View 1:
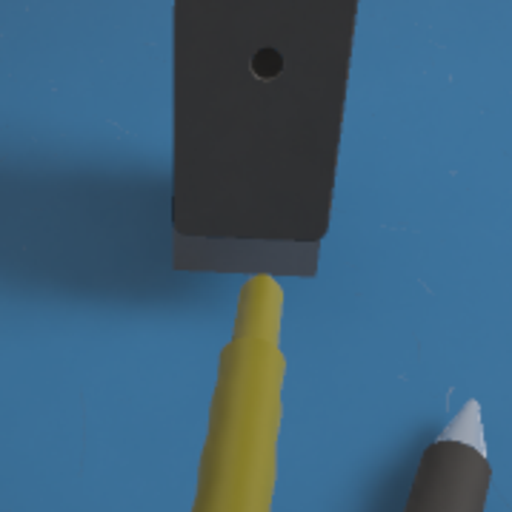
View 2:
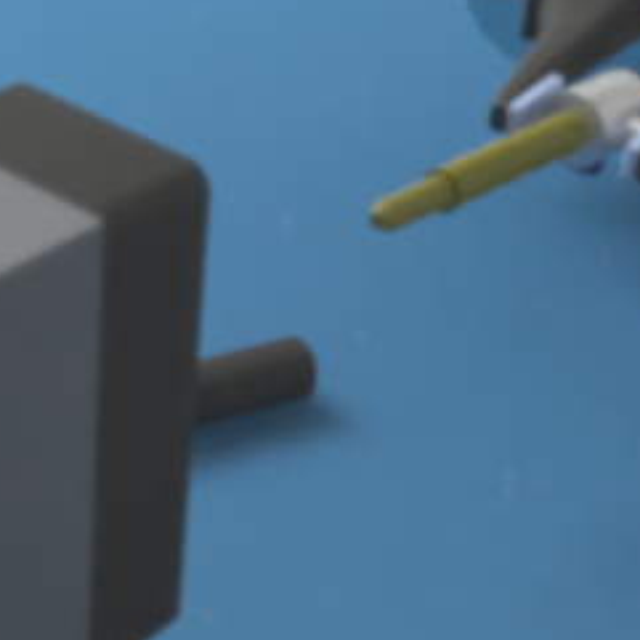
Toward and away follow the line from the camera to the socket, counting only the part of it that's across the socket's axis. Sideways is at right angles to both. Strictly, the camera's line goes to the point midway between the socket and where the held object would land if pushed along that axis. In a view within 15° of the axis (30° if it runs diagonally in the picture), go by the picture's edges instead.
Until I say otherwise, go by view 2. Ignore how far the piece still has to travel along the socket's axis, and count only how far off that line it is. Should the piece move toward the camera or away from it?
toward
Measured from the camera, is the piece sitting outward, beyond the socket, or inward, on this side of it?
Outward
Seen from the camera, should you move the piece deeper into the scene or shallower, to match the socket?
Shallower
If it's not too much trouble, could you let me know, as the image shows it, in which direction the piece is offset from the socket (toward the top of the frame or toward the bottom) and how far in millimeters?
Toward the bottom of the frame, 5.6 mm
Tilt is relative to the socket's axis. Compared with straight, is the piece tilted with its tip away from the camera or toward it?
It's tilted with its tip away from the camera.
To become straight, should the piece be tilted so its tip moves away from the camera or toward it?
It should be tilted so its tip moves toward the camera.
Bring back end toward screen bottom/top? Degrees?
Toward screen top, 4°
